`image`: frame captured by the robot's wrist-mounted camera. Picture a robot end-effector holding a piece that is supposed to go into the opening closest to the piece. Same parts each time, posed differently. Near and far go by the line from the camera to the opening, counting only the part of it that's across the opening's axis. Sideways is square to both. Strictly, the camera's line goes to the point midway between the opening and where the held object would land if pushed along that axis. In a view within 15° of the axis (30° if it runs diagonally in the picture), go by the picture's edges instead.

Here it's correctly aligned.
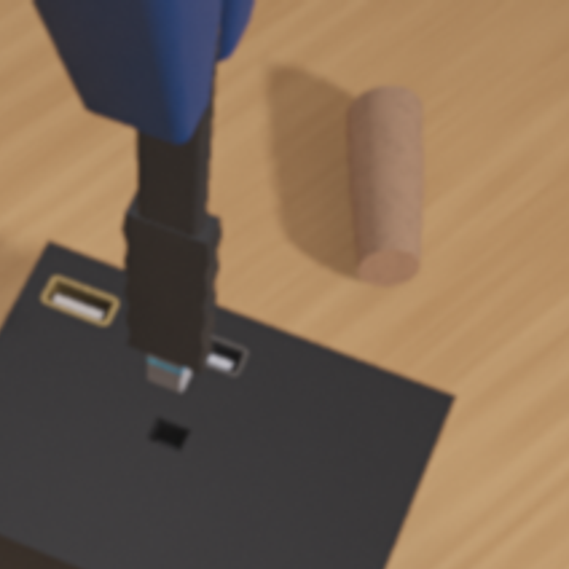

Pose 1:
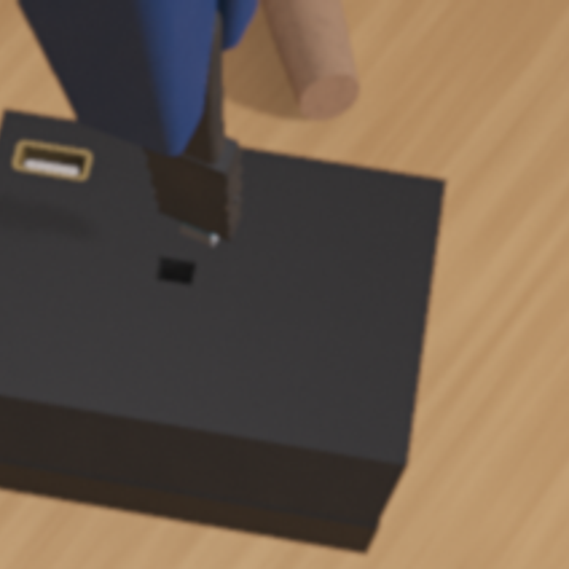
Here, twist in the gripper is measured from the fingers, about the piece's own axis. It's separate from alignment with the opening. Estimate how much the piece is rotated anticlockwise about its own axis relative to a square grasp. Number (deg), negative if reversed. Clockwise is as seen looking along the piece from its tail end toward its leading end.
+1

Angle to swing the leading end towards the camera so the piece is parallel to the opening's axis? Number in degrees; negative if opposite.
+22
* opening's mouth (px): (175, 270)
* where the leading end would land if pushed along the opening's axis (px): (198, 274)

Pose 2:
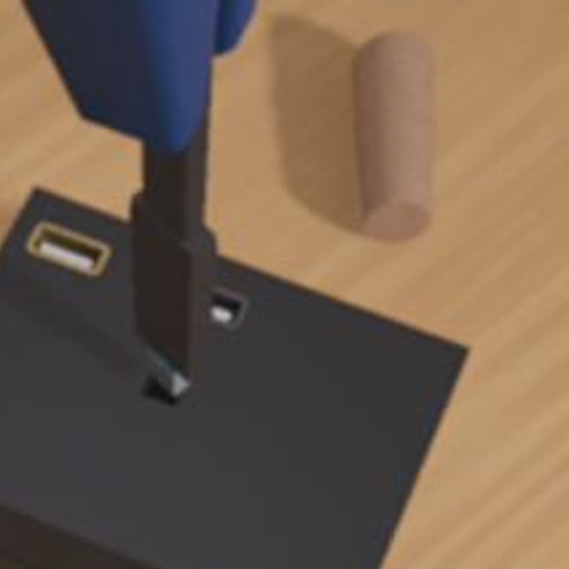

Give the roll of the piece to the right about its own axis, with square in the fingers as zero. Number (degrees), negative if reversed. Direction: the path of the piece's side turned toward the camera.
-24

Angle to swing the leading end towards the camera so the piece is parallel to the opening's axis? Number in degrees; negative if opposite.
0
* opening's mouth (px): (162, 389)
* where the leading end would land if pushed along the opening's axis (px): (171, 394)

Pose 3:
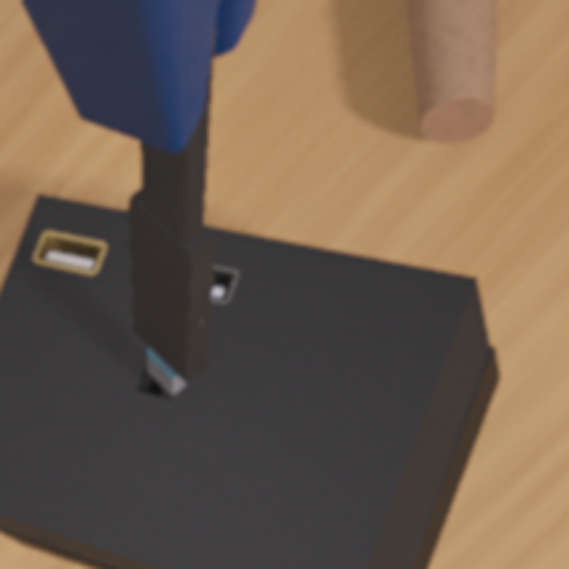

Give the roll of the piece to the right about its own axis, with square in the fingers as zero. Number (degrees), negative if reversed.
-24
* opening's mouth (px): (158, 382)
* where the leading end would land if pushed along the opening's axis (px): (180, 389)

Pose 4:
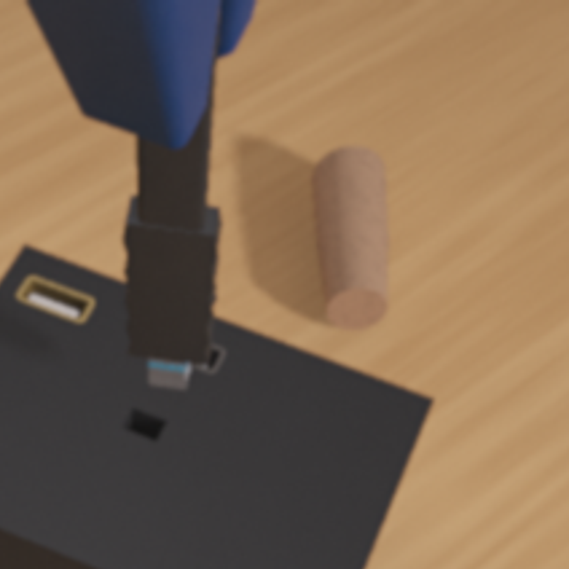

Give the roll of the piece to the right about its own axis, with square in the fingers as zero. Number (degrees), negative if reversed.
+14

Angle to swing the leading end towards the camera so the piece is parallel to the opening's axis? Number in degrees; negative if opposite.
+9
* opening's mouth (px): (144, 424)
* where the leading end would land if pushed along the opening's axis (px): (163, 431)

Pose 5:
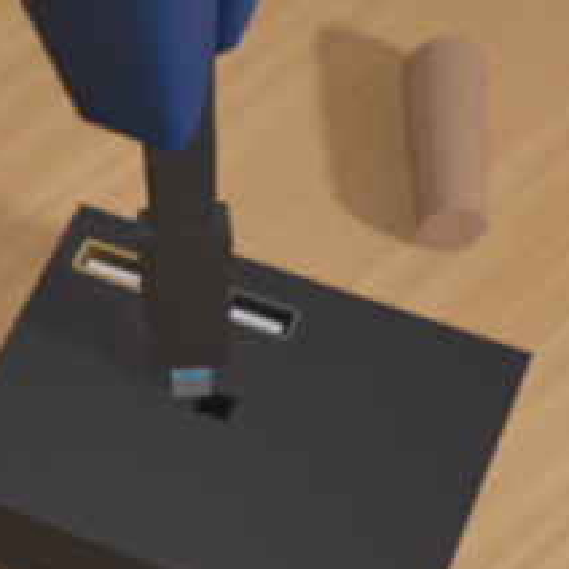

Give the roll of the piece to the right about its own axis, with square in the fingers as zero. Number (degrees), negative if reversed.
+27

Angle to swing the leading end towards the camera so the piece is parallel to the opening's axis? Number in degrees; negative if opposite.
0
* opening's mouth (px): (213, 404)
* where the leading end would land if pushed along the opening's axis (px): (192, 393)

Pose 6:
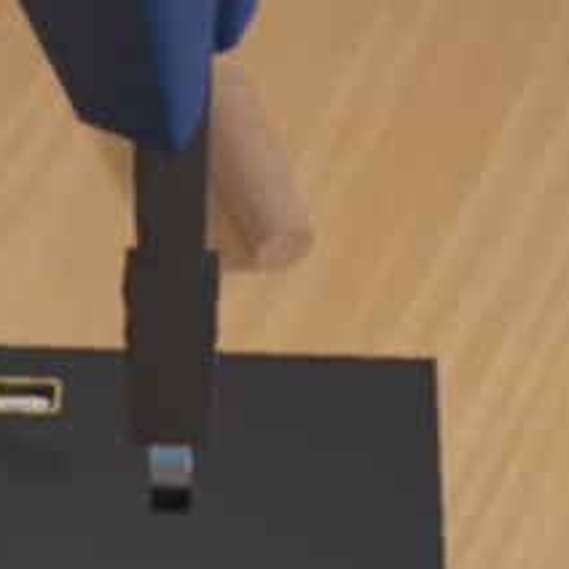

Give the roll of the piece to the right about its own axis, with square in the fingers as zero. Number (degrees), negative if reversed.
+21

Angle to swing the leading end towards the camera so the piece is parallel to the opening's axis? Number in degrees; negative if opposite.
-16
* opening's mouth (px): (170, 501)
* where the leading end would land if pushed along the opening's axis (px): (170, 501)

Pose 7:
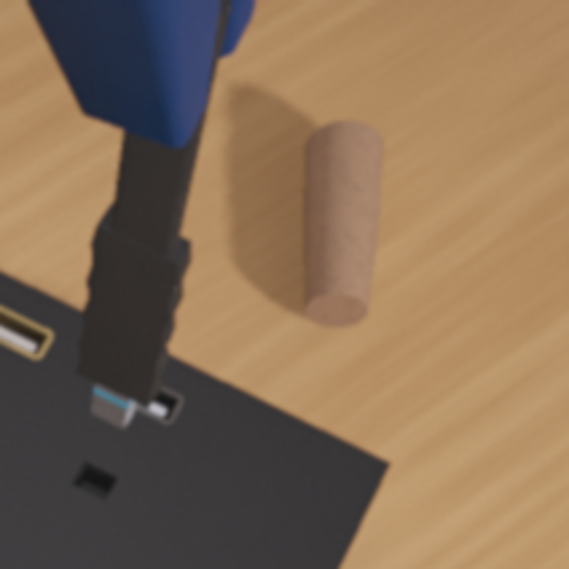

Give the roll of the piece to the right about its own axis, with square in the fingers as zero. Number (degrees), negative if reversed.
-2

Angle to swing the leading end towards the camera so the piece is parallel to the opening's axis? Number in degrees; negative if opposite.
-8
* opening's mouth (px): (94, 480)
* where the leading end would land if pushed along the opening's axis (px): (109, 456)
